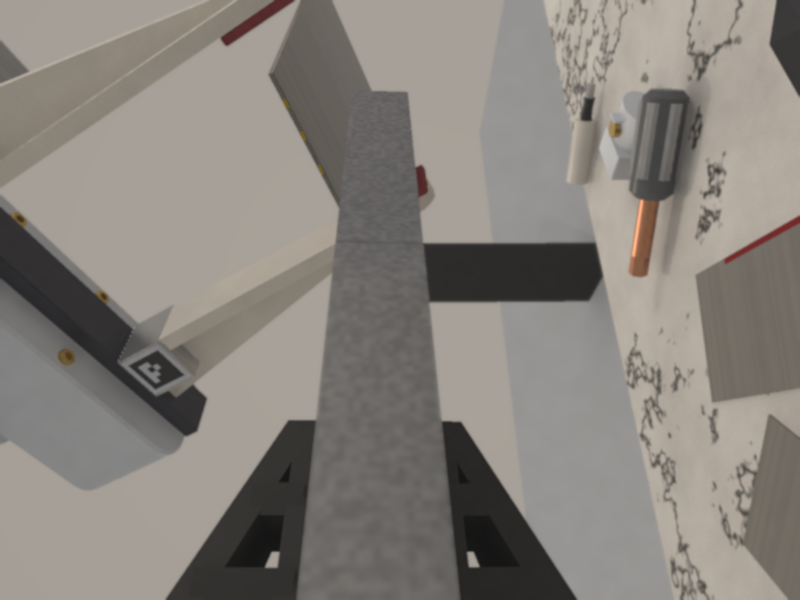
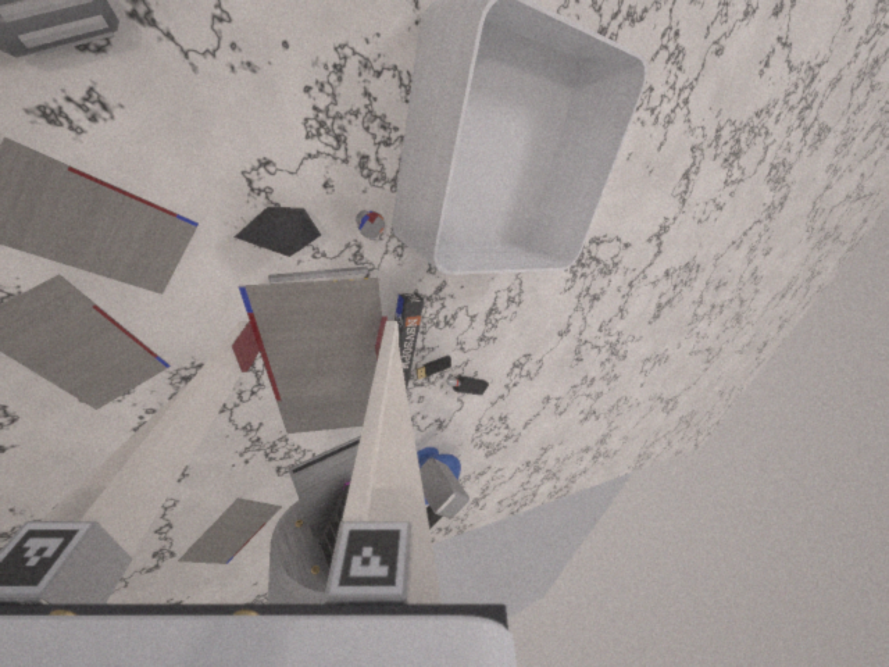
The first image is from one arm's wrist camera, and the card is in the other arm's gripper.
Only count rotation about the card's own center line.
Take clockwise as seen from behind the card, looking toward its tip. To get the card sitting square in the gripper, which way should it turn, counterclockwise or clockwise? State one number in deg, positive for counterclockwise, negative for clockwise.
-8
